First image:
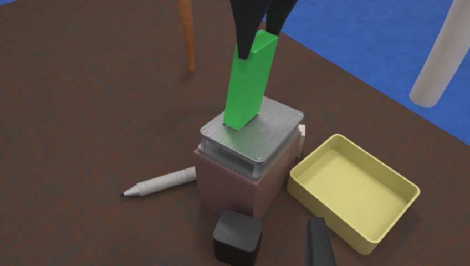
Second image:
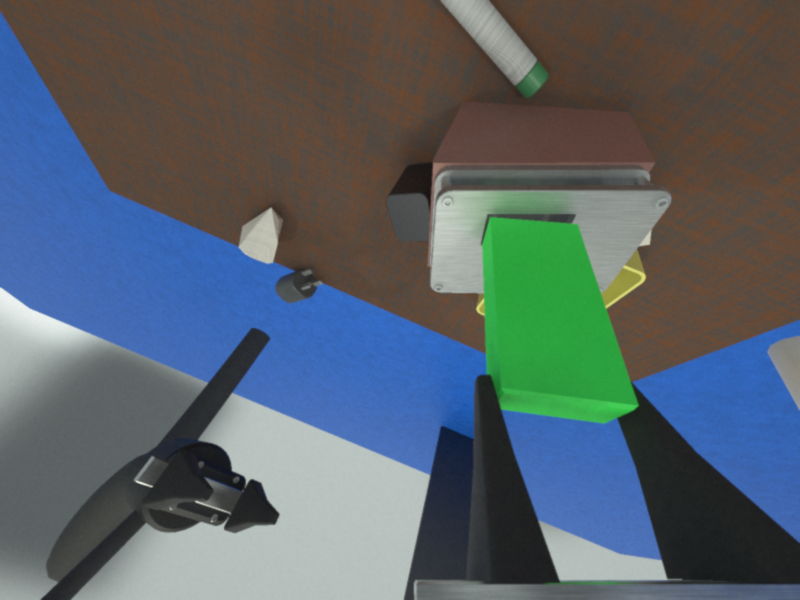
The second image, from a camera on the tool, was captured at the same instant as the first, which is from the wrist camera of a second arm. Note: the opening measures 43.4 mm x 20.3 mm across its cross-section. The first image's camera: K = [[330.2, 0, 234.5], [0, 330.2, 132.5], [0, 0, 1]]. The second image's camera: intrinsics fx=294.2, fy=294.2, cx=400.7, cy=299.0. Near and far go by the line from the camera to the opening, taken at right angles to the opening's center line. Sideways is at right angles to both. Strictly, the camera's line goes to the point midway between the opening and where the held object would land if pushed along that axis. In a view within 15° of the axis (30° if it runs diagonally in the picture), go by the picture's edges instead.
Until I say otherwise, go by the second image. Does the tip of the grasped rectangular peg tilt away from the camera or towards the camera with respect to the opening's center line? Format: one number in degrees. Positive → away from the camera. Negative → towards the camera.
-1
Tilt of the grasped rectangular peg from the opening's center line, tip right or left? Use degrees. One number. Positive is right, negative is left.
6
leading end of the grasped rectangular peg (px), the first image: (241, 117)
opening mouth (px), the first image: (241, 119)
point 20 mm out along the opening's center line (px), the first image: (244, 103)
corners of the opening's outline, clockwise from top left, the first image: (221, 124), (243, 107), (259, 114), (238, 132)
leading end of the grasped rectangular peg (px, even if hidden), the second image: (526, 233)
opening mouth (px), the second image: (525, 230)
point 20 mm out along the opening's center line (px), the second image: (534, 256)
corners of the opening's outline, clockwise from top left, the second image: (487, 213), (576, 214), (560, 246), (480, 245)
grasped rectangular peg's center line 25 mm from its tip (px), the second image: (532, 269)
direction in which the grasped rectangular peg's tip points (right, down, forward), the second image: [0.14, -0.80, 0.59]
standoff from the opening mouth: 2 mm
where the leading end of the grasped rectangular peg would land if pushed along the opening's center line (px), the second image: (525, 230)
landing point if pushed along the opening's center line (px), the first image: (241, 119)
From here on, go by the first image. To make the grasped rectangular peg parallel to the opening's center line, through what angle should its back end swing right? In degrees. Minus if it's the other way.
-1
